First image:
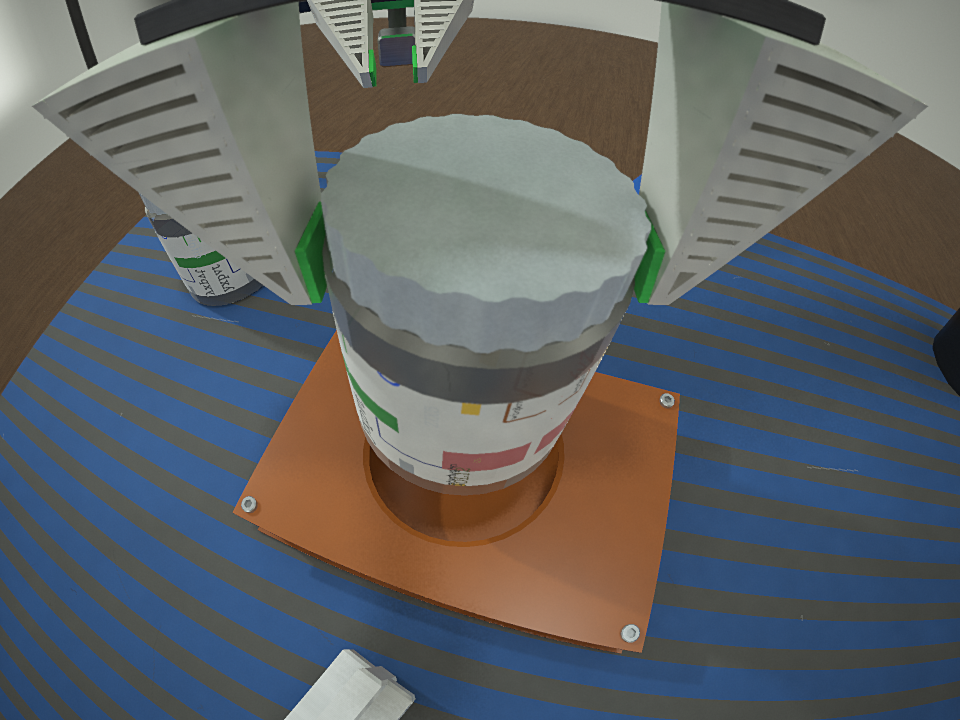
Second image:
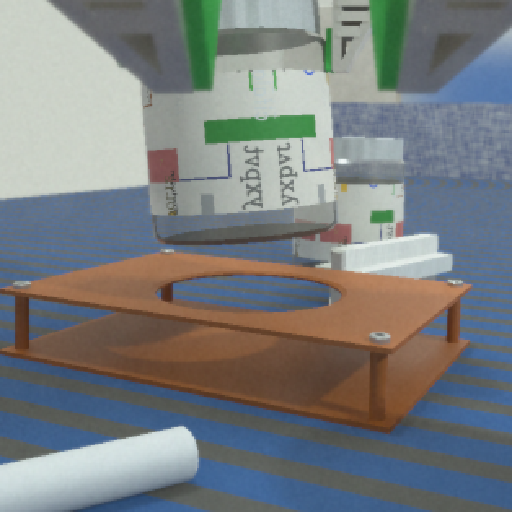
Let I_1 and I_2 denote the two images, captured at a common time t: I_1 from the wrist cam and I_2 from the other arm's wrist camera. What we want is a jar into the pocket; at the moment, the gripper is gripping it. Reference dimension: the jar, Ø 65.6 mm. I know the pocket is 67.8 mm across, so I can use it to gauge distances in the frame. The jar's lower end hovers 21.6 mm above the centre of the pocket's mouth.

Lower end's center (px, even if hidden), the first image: (461, 399)
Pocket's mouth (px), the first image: (463, 447)
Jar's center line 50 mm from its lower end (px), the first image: (475, 289)
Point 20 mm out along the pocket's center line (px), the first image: (460, 420)
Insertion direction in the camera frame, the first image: [0.00, 0.59, 0.81]
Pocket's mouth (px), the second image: (249, 289)
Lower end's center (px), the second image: (246, 233)
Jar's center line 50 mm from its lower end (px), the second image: (236, 92)
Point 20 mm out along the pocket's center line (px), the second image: (250, 235)
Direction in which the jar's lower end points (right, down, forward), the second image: [0.07, 1.00, 0.05]
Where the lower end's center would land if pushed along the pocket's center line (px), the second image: (245, 293)
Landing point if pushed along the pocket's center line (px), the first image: (463, 430)

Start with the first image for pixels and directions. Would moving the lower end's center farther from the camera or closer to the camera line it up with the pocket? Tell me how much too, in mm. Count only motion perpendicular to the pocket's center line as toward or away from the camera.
Closer, 6.8 mm

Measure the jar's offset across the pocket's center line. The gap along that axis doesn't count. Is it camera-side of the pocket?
No.

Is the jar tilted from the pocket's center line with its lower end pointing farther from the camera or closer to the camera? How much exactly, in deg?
Farther, 1°

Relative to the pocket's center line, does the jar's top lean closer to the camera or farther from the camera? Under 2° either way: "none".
none

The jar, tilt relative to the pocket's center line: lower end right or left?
Left

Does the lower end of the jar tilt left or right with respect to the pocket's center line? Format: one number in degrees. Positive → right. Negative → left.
-6

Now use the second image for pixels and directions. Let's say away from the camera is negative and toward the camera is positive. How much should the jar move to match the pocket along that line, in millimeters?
-6.7 mm

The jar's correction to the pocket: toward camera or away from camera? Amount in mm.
Away from camera, 6.7 mm.
